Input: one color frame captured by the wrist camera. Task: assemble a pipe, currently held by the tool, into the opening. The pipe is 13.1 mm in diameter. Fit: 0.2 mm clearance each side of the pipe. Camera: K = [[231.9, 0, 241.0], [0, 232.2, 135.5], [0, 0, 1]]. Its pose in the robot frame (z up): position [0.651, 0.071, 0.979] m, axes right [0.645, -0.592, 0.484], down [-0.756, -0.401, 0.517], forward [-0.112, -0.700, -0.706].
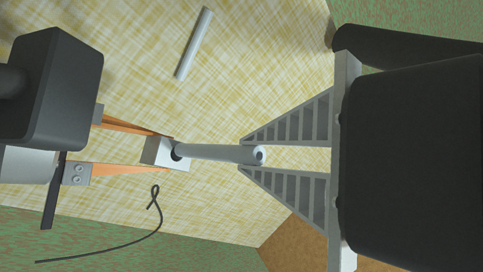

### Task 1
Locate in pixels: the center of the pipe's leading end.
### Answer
(180, 149)
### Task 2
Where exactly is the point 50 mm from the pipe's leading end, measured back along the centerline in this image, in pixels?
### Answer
(210, 152)
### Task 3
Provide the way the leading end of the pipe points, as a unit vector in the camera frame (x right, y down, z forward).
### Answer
[-0.67, 0.01, 0.74]
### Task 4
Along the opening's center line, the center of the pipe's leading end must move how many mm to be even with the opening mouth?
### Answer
1 mm
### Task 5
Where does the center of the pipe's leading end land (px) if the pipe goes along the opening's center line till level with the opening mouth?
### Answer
(180, 149)
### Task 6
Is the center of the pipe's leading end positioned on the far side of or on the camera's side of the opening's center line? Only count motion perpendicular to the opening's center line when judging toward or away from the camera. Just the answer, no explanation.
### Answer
Far side
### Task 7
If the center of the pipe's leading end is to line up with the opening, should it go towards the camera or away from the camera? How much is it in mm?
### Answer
Towards, 3 mm
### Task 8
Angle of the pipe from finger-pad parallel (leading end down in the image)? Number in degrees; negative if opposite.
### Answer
-1
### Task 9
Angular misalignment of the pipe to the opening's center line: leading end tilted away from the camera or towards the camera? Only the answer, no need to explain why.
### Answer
Away
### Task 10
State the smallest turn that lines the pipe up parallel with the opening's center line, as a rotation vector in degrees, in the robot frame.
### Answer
[6, 2, -4]
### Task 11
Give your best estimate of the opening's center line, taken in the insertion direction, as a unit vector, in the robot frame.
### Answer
[-0.56, 0.00, -0.83]
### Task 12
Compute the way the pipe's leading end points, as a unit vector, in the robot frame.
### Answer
[-0.52, -0.13, -0.84]
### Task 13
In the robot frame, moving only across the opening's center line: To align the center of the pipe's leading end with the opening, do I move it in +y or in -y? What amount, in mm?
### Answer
+y, 2 mm
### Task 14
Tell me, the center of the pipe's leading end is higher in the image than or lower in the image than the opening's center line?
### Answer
Higher
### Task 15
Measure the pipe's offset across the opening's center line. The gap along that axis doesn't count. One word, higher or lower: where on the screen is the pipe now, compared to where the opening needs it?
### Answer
higher
